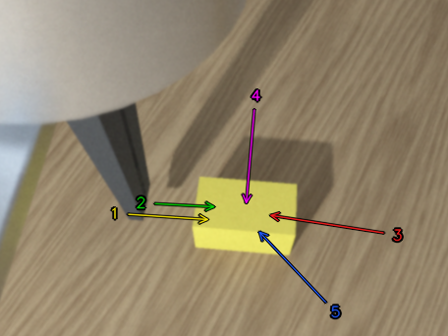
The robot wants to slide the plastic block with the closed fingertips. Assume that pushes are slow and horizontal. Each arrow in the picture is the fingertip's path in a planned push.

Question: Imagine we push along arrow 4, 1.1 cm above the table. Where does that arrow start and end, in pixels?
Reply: From [254, 109] to [246, 202]

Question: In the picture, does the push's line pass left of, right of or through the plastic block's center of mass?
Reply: Through it

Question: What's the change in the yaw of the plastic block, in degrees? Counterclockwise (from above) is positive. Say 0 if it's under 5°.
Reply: 0
